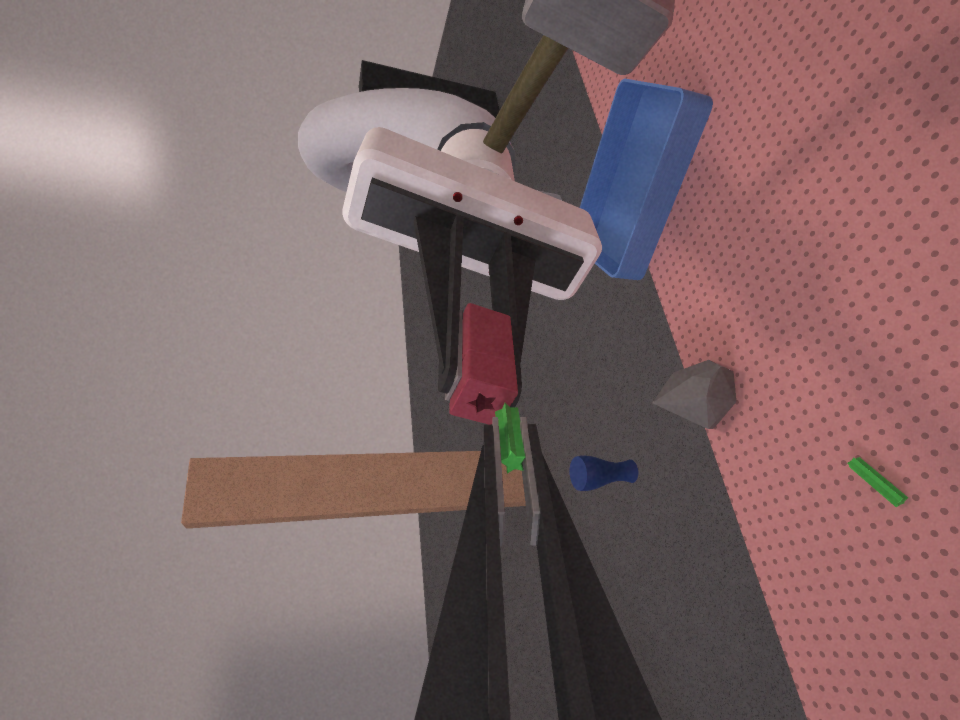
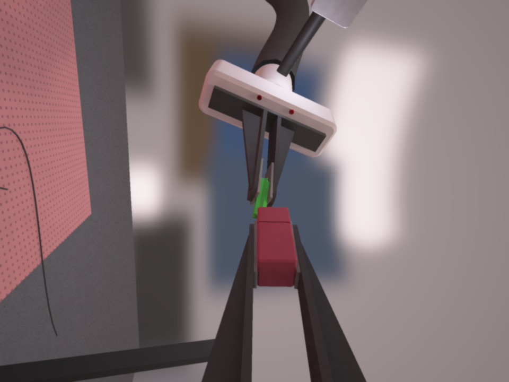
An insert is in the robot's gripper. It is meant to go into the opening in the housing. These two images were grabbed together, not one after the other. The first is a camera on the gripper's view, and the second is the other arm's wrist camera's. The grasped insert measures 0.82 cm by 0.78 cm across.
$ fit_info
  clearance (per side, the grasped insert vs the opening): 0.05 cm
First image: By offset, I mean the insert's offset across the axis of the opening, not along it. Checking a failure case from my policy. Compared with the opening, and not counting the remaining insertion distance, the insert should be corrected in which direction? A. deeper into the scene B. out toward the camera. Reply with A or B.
B
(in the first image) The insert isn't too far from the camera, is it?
Yes, it is.
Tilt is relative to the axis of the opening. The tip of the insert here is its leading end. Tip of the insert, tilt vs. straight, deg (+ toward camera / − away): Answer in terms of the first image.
-20°
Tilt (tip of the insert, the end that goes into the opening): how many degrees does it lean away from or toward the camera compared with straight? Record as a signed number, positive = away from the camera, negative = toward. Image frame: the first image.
20°
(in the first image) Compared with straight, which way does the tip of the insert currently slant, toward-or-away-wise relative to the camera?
Away from the camera
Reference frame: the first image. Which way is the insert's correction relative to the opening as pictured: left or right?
Left
